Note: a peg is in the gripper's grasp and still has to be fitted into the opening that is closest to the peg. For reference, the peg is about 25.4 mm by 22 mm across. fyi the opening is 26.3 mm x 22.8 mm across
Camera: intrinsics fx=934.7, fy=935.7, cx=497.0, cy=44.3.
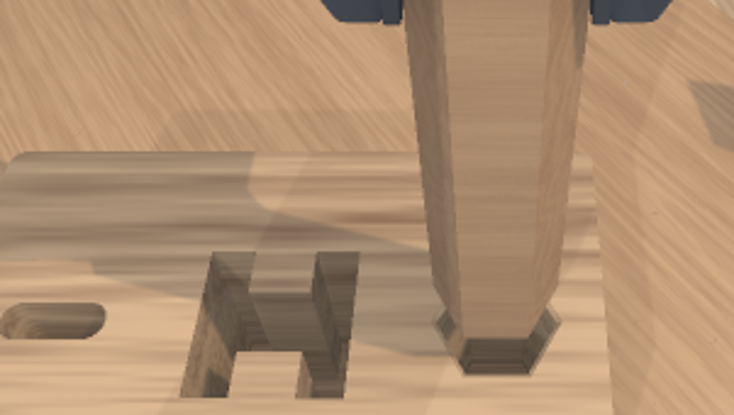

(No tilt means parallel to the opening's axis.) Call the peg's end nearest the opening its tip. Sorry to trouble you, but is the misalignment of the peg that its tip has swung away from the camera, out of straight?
Yes
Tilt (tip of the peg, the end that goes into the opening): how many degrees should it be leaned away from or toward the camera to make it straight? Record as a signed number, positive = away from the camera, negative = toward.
-2°
